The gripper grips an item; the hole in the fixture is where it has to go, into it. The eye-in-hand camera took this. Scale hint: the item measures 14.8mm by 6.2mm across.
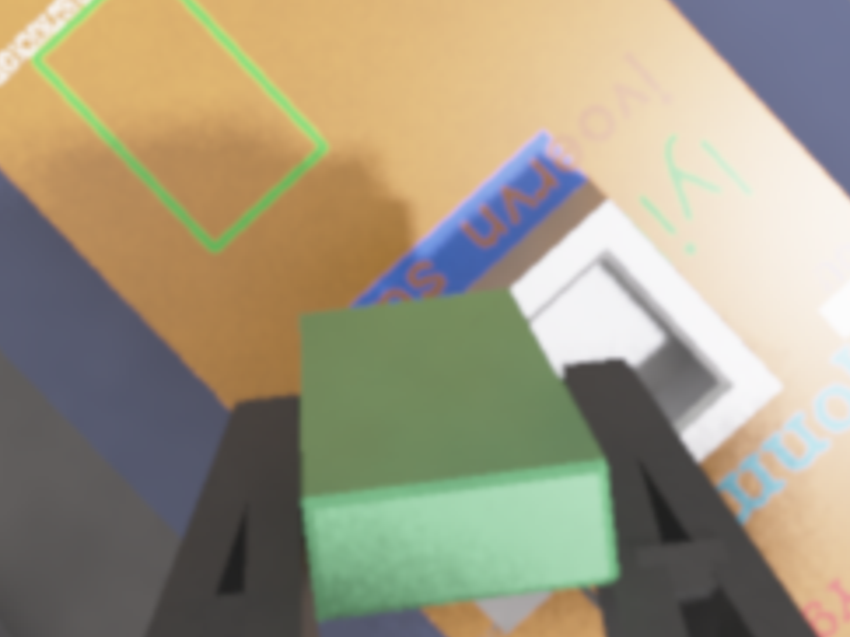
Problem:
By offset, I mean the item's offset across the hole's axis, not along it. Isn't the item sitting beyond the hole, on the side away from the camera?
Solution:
No
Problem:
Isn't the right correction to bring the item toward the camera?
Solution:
No
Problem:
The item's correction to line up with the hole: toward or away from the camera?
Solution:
Away
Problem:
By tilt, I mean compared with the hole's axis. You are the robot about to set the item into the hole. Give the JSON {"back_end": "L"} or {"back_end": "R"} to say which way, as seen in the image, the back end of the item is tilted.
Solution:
{"back_end": "R"}
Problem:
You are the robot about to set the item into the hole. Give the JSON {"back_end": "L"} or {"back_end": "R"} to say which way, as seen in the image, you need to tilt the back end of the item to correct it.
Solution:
{"back_end": "L"}
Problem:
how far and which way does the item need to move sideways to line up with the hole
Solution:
9 mm right
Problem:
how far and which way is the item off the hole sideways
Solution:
9 mm left
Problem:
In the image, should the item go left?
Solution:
No
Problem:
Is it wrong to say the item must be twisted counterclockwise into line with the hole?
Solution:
No
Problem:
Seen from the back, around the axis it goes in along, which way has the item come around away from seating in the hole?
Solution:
Clockwise
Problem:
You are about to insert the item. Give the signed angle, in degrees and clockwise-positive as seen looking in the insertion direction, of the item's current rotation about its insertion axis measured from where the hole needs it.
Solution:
+36°
